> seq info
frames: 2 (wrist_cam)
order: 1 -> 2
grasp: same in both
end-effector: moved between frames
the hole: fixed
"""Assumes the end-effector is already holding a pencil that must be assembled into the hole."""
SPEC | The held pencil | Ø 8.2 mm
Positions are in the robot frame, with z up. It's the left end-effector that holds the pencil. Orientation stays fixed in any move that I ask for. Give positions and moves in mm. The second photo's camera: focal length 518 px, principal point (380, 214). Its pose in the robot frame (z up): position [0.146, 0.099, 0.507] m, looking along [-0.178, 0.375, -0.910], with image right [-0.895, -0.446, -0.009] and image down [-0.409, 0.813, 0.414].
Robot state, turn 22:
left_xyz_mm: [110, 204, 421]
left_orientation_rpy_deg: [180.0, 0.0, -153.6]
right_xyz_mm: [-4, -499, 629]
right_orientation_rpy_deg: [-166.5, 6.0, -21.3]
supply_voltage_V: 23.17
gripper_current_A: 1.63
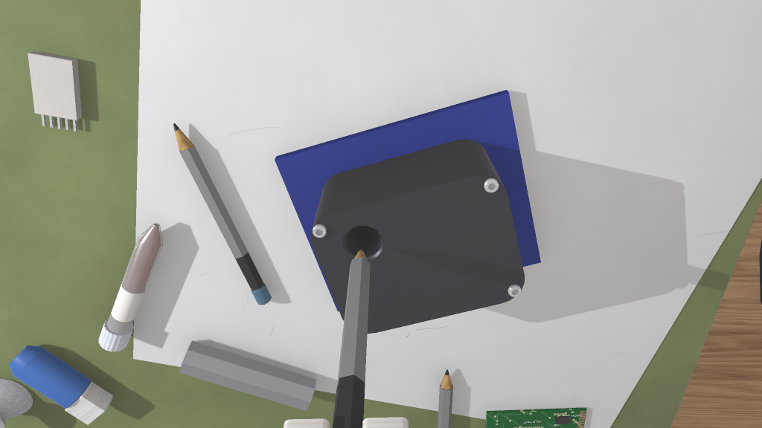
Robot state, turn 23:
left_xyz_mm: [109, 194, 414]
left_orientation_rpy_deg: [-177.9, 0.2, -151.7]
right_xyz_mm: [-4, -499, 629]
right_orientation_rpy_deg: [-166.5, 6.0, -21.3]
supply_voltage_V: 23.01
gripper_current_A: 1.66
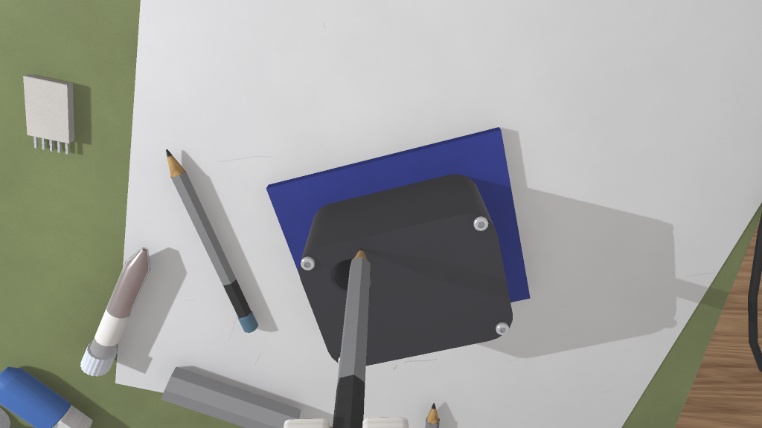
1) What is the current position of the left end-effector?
[109, 194, 414]

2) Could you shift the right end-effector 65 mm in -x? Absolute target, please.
[-69, -499, 629]
